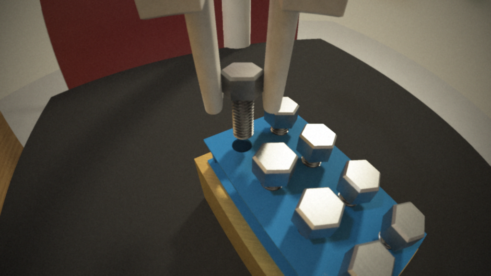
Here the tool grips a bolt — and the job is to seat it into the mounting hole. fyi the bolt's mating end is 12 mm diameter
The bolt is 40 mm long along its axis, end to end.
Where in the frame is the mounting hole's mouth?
(242, 145)
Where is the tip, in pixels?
(243, 133)
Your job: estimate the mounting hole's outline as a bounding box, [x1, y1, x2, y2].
[231, 138, 252, 152]
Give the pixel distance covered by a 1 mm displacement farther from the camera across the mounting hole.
1.2
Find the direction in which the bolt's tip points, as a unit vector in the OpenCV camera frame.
[0.00, 0.73, 0.69]
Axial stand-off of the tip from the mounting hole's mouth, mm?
9.7 mm
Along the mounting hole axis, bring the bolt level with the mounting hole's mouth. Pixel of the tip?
(243, 145)
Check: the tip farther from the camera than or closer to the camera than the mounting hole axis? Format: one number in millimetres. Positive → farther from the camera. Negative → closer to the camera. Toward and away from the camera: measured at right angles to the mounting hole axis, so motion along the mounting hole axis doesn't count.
-0.2
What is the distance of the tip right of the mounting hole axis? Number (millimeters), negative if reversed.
0.8
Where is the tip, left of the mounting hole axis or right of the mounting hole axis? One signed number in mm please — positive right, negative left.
0.8
